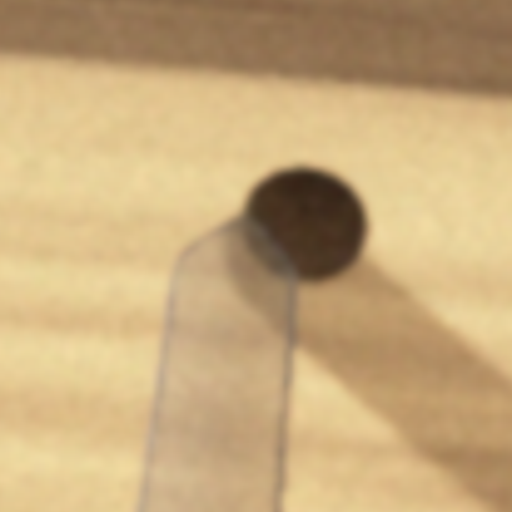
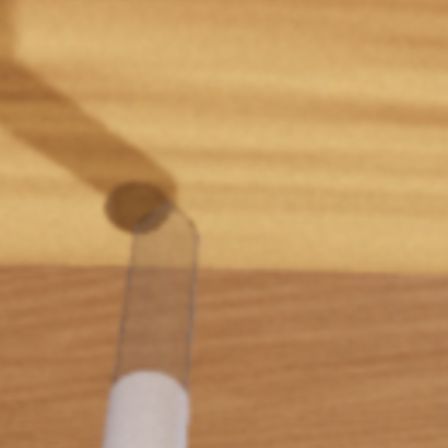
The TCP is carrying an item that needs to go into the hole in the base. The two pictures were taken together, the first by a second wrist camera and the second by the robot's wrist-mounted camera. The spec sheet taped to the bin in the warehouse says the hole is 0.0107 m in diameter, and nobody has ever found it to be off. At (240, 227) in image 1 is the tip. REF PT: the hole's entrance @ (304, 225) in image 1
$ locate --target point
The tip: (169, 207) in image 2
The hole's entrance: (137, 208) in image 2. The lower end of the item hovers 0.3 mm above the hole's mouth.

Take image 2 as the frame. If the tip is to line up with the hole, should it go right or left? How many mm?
Left, 5.2 mm
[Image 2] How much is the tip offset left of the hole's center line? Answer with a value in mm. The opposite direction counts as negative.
-5.2
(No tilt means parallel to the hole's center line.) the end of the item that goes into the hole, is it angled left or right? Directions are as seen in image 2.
right
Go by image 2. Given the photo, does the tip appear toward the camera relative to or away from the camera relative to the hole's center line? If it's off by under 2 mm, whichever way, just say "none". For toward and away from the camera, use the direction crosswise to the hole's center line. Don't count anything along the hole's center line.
none
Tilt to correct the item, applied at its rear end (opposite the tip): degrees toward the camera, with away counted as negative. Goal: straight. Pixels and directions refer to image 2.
-5.5°
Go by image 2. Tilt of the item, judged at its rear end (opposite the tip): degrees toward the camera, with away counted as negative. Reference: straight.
5.5°
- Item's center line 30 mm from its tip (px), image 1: (217, 440)
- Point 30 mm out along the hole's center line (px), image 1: (270, 403)
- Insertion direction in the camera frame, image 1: [0.04, -0.56, 0.82]
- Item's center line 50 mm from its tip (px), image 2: (147, 410)
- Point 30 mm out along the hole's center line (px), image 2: (131, 335)
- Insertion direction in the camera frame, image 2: [-0.04, -0.72, 0.70]
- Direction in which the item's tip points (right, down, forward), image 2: [0.00, -0.64, 0.77]
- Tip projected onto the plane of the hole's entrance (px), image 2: (169, 206)
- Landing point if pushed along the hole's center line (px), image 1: (241, 225)
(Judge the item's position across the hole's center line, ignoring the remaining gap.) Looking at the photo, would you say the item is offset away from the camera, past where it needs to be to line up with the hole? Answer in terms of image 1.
Yes
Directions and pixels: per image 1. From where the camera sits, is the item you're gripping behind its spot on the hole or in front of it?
Behind
